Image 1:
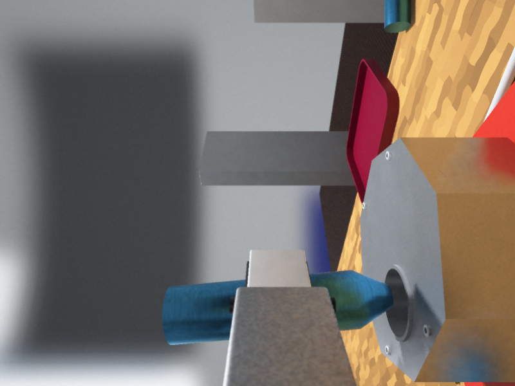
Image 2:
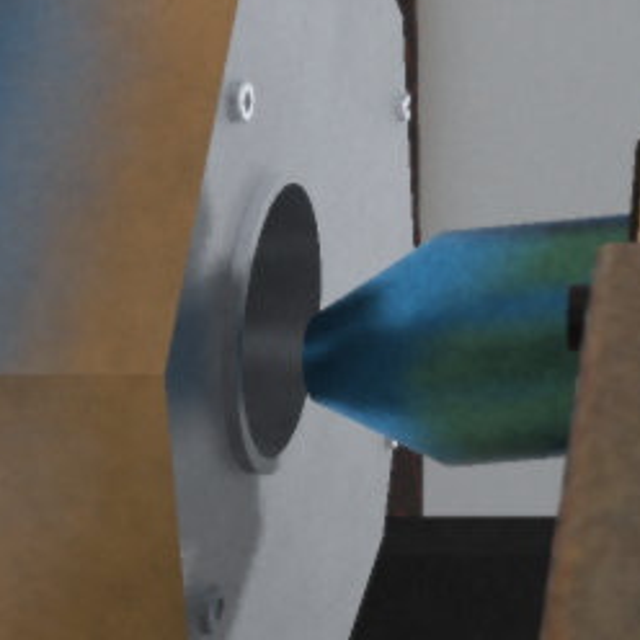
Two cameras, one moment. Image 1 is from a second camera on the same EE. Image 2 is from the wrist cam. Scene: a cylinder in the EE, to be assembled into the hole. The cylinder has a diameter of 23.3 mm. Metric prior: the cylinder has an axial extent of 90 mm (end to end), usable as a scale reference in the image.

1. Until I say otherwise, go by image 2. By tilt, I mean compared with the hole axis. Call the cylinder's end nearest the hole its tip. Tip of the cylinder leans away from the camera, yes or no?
Yes

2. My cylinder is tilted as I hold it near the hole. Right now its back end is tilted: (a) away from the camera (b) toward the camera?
b

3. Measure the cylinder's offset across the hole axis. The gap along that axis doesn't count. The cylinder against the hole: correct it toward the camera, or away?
toward the camera

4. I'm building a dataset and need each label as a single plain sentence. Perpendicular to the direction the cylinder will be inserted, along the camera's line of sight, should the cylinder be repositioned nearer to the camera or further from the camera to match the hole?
It should be repositioned nearer to the camera.

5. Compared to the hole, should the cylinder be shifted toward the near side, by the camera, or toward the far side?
Toward the near side, 2.0 mm.

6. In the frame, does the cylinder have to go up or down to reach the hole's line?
It has to go up in the frame.

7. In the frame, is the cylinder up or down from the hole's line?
It's down from the line in the frame.

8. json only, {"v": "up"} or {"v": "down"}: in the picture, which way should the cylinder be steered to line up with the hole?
{"v": "up"}

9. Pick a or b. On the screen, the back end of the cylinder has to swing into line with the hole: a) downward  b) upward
a
